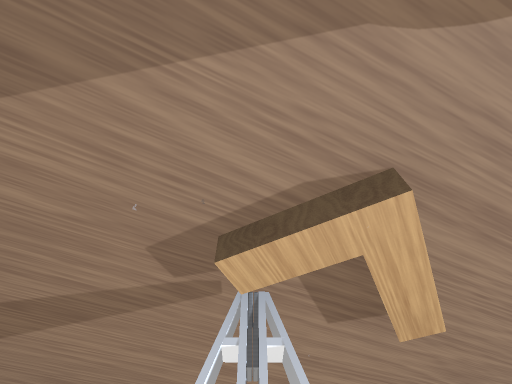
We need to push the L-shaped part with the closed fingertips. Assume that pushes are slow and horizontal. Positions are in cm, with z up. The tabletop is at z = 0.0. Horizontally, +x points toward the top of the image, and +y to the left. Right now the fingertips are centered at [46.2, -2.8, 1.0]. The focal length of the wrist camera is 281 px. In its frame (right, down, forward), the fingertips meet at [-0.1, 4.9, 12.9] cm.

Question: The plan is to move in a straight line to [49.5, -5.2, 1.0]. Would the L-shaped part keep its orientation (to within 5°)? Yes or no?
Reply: No
